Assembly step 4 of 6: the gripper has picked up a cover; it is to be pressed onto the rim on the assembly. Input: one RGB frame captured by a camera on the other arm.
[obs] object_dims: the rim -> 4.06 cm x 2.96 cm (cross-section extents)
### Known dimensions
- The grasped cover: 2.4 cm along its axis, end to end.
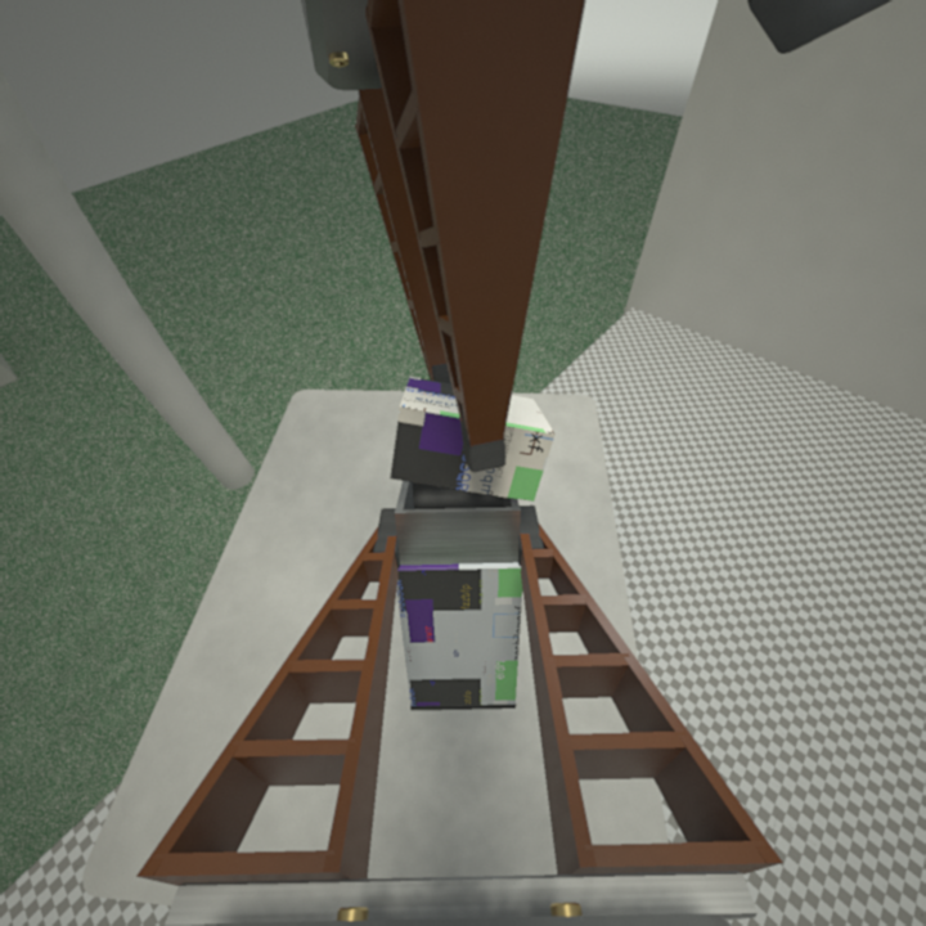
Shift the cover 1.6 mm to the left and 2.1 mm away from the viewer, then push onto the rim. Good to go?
Not yet. That move goes the wrong way. Swing the cover's tail end 12° to the left, pivoting on its leading end. Shift the cover 1.6 mm to the left and 2.1 mm toward the viewer. Then slide it straight on.

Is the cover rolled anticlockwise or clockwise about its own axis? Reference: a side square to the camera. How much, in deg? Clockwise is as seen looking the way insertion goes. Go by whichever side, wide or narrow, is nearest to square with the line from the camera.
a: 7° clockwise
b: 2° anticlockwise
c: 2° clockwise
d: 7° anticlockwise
d

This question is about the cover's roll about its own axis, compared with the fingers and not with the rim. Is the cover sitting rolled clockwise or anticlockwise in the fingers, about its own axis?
Clockwise

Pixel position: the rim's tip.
(457, 488)

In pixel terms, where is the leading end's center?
(461, 466)

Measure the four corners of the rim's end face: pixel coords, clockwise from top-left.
(405, 470), (510, 467), (520, 510), (394, 513)

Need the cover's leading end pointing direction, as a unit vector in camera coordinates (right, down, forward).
[-0.19, 0.89, 0.42]

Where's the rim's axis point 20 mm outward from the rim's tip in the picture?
(456, 436)

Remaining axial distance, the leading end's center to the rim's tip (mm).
7.7 mm

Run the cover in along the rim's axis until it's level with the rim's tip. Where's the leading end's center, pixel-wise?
(462, 485)

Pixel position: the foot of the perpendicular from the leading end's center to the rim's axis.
(457, 469)
